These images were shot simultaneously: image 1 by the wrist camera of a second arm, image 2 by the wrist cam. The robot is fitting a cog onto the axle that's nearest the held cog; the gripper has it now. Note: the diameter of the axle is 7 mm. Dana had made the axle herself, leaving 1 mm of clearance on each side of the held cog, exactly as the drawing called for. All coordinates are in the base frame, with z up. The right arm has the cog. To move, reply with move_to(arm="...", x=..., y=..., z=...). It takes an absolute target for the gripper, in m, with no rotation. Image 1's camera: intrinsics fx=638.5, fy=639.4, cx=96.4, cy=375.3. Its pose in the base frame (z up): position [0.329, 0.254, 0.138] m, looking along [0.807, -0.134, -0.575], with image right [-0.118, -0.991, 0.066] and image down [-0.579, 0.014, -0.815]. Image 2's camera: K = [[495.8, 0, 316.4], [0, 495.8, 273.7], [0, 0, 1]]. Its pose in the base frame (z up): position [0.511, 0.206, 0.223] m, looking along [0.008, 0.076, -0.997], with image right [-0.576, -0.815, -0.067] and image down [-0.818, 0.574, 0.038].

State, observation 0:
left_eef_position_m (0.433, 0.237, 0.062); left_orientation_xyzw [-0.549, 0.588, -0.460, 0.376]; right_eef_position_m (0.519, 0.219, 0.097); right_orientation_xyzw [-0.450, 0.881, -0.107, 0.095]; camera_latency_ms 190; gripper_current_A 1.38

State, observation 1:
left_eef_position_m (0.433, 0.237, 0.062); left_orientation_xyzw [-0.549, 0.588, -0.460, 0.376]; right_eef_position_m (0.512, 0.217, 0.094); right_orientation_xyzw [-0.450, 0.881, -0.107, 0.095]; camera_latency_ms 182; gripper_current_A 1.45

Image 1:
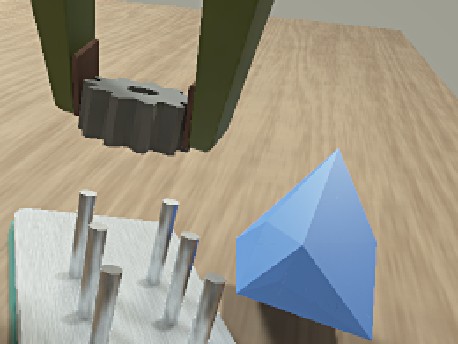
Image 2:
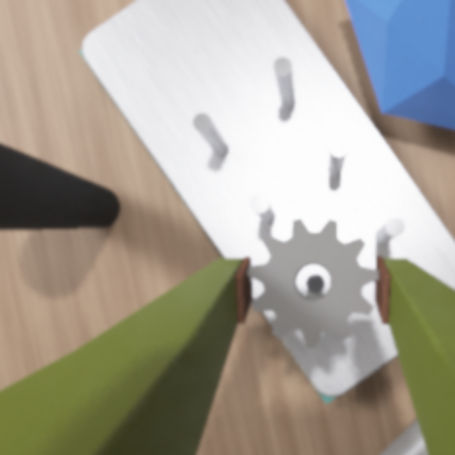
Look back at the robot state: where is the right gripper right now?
(0.512, 0.217, 0.094)
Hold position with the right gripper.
move_to(arm="right", x=0.512, y=0.217, z=0.094)
